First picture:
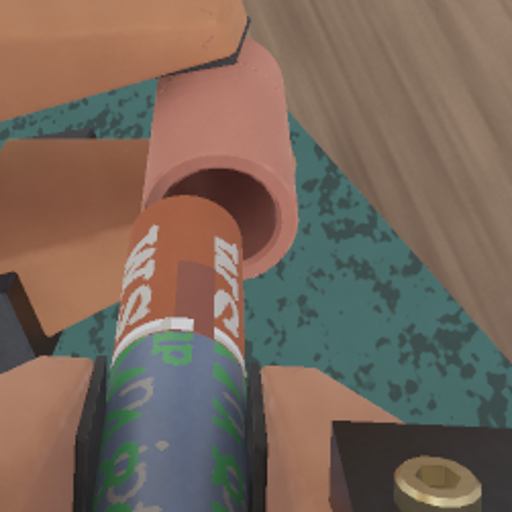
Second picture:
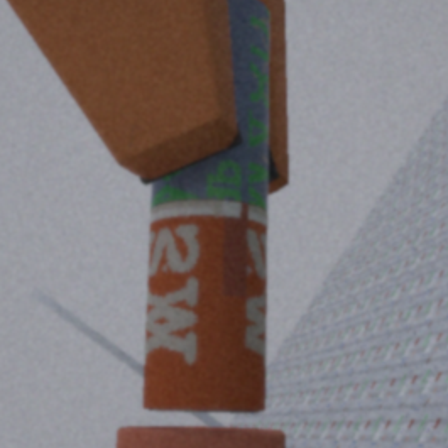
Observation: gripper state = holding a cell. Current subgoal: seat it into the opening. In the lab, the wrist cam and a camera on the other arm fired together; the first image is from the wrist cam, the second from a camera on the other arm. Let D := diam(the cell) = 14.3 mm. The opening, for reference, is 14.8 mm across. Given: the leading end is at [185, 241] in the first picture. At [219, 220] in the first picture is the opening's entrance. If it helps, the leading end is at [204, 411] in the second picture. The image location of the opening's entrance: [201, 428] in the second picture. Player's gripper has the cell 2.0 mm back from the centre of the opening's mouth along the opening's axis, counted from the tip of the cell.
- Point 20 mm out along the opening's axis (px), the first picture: [218, 333]
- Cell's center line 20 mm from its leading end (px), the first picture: [179, 359]
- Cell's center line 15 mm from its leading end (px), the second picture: [207, 283]
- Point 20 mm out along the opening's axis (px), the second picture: [205, 264]
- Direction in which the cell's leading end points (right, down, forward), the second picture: [-0.02, 0.98, -0.21]
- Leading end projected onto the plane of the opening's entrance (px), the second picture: [203, 429]
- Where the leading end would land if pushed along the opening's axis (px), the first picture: [186, 231]
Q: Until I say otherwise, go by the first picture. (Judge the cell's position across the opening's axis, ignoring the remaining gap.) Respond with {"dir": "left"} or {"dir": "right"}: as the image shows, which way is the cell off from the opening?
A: {"dir": "left"}
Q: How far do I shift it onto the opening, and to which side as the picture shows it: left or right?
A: 4.2 mm to the right
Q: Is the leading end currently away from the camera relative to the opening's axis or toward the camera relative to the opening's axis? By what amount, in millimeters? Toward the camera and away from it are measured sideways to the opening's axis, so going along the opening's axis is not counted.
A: 1.8 mm away
